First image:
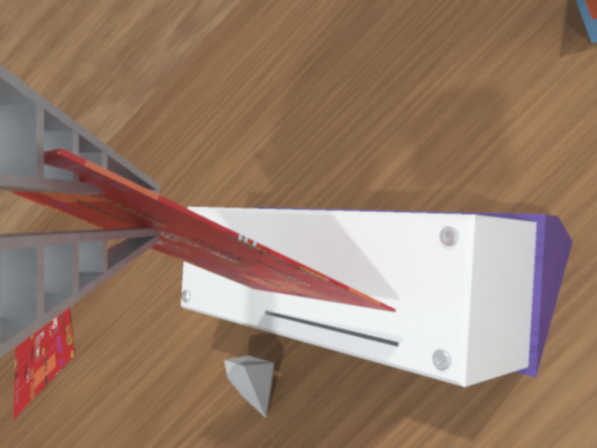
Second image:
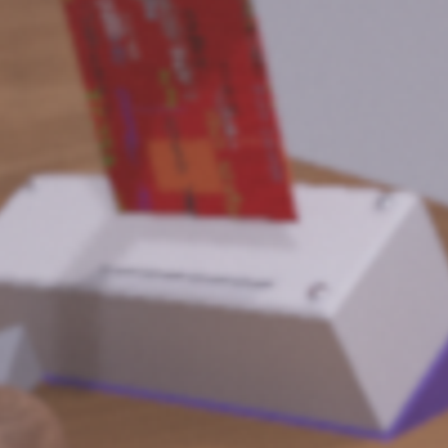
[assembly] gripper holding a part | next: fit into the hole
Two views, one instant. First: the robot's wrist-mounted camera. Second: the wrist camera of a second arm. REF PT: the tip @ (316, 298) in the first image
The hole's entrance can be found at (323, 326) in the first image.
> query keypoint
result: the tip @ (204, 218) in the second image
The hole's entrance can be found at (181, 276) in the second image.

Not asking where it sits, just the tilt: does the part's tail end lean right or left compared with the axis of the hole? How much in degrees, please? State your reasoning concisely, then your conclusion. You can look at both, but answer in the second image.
Tip at (204, 218)
50 mm back along its center line: (154, 8)
If it were straight, that would be at (106, 42)
The difference has a component of 59.6 px right
At about 4.72 px/mm, that's 59.6 / 4.72 = 12.6 mm
Its tail end leans asin(12.6 / 50) = 15° that way, so its tip points left
Answer: right, 15°

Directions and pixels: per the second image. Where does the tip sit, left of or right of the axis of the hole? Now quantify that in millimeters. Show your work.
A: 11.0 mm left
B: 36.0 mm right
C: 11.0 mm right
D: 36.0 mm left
Tip at (204, 218), hole at (181, 276)
Gap along the axis ≈ 9.7 mm
Pushed straight in, it lands at (221, 250)
Its miss has a component of 47.9 px right
Scale that way ≈ 4.35 px/mm
Offset = 47.9 / 4.35 = 11.0 mm
Answer: C

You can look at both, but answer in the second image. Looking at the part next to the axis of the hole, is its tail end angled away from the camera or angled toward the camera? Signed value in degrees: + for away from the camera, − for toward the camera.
12

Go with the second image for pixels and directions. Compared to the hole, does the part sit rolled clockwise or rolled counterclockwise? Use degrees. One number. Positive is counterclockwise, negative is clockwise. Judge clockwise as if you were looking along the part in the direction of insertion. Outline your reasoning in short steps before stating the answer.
Across its tip, its midline runs from (121, 214) to (294, 224)
Matched to the hole, that would run from (123, 213) to (293, 225)
So it's rolled about 1° counterclockwise
Answer: 1

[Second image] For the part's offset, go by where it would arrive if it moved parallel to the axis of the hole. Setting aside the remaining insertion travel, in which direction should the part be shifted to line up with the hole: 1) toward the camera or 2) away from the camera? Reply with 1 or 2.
1

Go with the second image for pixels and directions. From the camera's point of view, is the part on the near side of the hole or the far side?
The far side.
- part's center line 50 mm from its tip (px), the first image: (169, 235)
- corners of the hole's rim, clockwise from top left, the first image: (266, 310), (395, 341), (395, 346), (266, 314)
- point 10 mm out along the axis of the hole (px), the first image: (299, 329)
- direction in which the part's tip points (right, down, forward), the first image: [0.66, 0.36, 0.66]
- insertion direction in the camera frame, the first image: [0.72, 0.05, 0.69]
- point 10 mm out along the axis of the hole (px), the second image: (162, 244)
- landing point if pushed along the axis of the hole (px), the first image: (339, 296)
